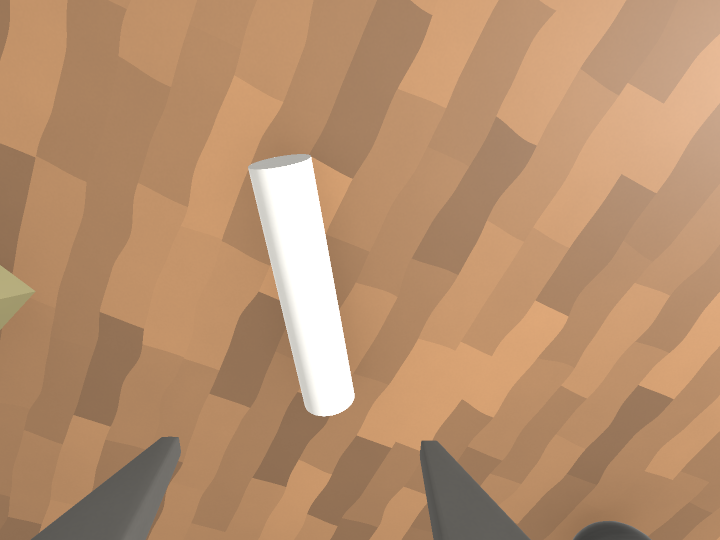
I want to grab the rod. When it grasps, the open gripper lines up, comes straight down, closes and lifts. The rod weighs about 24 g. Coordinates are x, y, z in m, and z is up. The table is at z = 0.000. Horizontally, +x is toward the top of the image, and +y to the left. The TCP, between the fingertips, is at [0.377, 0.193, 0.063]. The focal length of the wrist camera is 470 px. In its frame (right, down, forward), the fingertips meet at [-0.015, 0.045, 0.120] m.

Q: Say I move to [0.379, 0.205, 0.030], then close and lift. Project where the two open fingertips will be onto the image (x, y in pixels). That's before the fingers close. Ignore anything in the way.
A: [178, 363] and [371, 367]

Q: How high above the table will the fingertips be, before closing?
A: 0.030 m

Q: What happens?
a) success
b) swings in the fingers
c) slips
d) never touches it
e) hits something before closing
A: d

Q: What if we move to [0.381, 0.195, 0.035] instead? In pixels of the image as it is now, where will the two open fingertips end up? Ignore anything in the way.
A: [204, 365] and [403, 369]

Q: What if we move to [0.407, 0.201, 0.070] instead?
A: [111, 362] and [398, 368]
